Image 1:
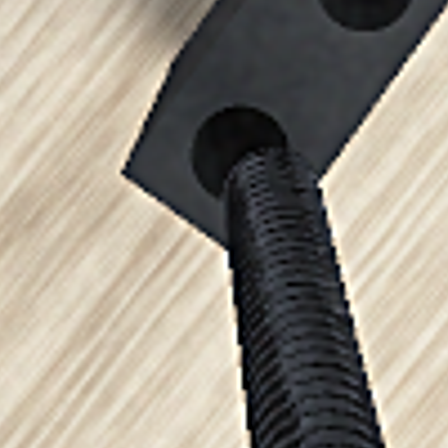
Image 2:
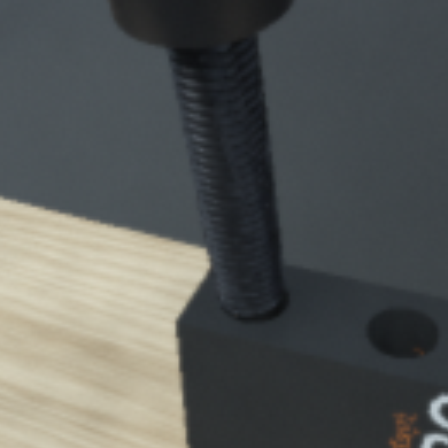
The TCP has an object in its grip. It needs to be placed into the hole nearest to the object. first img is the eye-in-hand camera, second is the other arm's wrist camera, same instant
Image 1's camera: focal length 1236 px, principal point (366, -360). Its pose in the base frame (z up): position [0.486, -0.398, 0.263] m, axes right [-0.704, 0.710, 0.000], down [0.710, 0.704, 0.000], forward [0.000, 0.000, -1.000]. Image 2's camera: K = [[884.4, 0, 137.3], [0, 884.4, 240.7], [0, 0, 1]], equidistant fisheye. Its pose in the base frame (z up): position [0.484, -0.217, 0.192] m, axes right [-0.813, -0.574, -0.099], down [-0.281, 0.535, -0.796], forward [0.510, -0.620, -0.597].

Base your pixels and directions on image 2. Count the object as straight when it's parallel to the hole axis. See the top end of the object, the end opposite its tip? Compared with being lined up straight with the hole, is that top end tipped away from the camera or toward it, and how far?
Toward the camera, 11.5 degrees.
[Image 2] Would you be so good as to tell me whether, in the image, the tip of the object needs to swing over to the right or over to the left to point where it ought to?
It needs to swing 4.2° over to the left.
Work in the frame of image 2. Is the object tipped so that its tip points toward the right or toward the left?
Its tip points toward the right.
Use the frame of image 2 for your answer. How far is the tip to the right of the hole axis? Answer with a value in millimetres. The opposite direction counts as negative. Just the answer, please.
-0.9
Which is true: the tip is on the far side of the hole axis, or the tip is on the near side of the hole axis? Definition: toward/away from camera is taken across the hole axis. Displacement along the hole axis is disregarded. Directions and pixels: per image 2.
Near side
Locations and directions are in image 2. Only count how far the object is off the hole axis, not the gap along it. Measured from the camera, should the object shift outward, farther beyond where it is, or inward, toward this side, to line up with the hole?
Outward
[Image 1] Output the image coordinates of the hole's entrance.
(240, 155)
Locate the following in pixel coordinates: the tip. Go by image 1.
(270, 190)
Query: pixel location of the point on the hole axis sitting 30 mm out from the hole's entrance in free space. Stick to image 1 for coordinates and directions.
(219, 242)
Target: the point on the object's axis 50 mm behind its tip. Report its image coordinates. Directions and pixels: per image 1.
(311, 420)
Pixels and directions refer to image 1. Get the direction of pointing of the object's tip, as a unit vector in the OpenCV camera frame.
[-0.17, -0.12, 0.98]
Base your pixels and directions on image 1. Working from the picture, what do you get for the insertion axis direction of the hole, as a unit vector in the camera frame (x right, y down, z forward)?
[0.00, 0.00, 1.00]
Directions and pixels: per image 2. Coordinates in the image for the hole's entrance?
(254, 298)
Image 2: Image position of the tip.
(250, 289)
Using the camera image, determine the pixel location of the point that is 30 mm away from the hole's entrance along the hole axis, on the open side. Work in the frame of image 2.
(251, 191)
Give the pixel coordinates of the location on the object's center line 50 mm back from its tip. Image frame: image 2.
(224, 119)
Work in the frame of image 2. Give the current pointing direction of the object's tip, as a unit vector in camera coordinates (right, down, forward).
[0.19, 0.66, 0.73]
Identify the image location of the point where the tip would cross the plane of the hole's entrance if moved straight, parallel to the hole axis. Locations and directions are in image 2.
(251, 316)
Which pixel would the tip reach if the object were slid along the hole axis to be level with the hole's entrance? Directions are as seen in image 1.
(274, 169)
